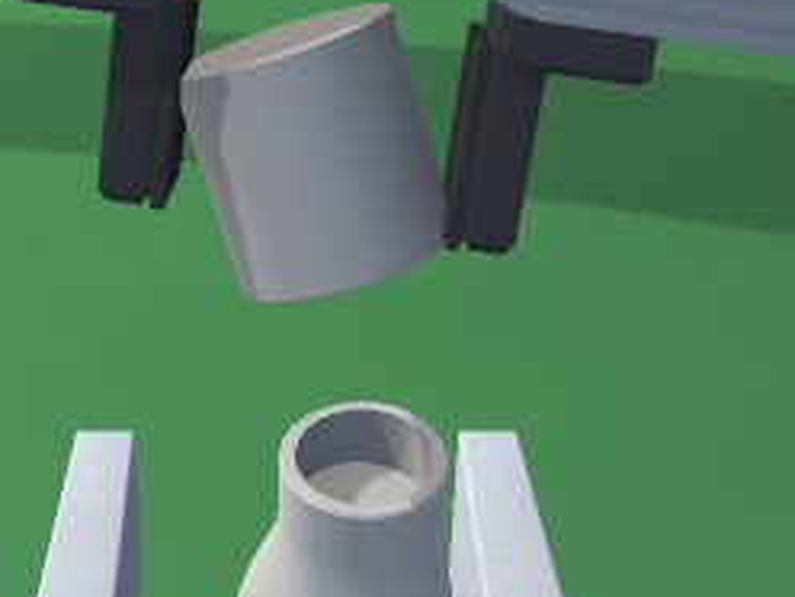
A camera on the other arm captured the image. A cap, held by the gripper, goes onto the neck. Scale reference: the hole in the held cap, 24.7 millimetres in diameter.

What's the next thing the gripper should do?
Tilt the cap's top 19° right and 21° toward the camera, pivoting on its bottom. Shift the cap 3.6 mm right and 3.1 mm away from the camera. Then slide it straight on.
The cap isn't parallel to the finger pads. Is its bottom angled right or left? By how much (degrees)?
right, 25°
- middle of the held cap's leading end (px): (348, 260)
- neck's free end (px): (365, 456)
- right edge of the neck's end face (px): (447, 460)
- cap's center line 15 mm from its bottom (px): (313, 146)
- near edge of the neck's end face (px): (362, 514)
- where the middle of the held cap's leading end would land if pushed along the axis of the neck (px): (338, 470)
